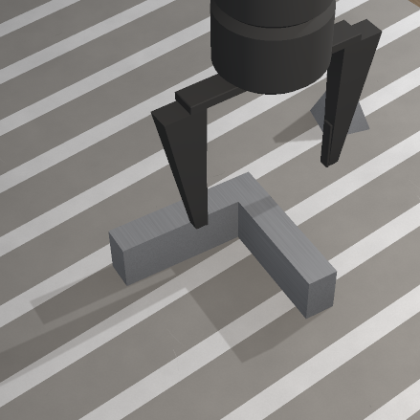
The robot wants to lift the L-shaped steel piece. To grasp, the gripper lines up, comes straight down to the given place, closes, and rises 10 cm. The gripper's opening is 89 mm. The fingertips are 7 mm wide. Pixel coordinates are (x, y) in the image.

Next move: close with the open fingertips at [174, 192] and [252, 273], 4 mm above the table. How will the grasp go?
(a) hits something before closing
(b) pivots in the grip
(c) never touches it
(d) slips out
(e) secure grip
e
